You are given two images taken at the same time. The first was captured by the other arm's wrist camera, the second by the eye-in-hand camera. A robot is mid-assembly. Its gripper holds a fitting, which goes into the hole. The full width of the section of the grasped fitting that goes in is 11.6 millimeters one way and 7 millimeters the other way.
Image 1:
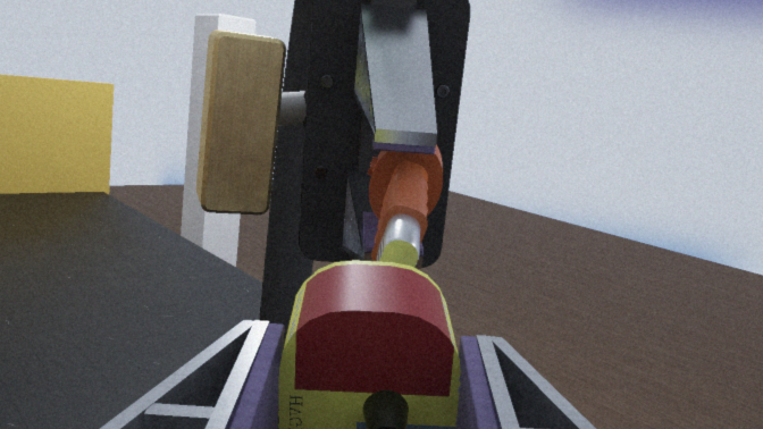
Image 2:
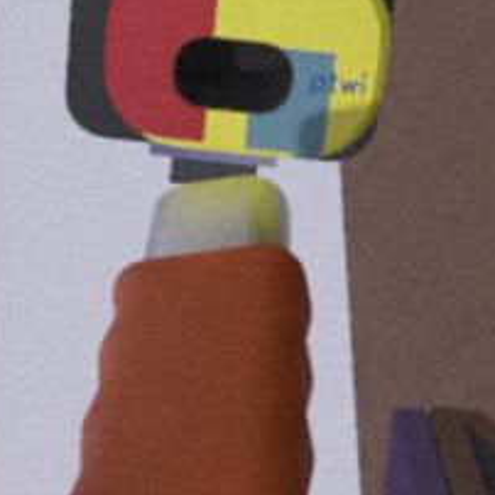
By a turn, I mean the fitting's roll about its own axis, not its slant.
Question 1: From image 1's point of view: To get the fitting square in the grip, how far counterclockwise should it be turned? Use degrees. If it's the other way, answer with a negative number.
14.3
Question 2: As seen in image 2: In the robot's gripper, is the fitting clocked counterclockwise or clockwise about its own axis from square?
Counterclockwise
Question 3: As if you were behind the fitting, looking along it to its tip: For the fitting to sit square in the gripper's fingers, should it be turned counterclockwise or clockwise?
Clockwise
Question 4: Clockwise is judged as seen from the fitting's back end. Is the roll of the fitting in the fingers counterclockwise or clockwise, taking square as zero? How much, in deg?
Counterclockwise, 14.3 degrees
